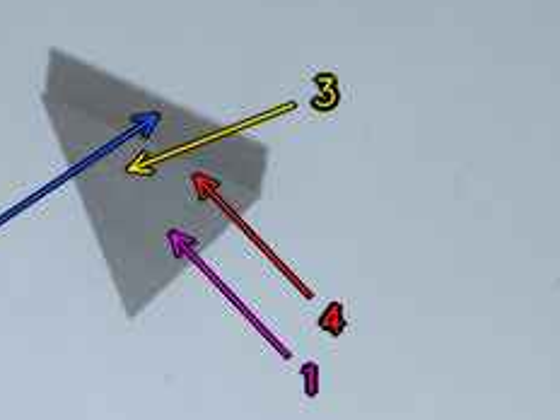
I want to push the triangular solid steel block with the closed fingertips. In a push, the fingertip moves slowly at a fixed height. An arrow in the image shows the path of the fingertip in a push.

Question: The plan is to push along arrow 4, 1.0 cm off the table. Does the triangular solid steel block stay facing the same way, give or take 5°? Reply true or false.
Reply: false
